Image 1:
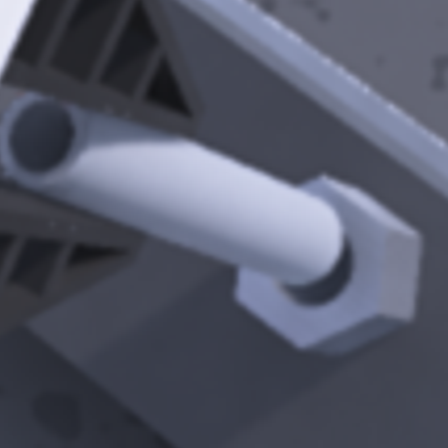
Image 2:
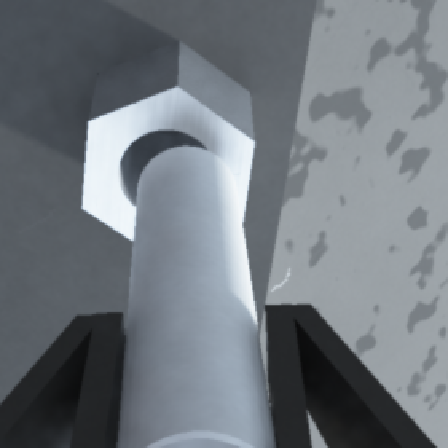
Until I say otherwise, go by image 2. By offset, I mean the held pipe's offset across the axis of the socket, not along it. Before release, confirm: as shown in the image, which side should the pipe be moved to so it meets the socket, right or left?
Left
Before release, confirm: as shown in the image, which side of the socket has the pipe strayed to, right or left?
Right
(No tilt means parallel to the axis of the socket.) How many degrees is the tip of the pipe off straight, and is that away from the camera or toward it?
7°, away from the camera
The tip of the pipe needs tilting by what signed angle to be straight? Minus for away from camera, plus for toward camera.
+7°
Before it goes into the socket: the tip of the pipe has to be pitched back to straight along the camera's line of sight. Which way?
Toward the lens
